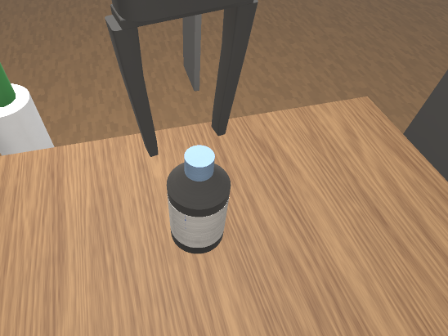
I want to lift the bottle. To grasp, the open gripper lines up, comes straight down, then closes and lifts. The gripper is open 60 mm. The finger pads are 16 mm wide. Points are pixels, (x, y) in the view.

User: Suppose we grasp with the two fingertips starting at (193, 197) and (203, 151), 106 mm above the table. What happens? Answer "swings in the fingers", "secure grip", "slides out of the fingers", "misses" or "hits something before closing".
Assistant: secure grip
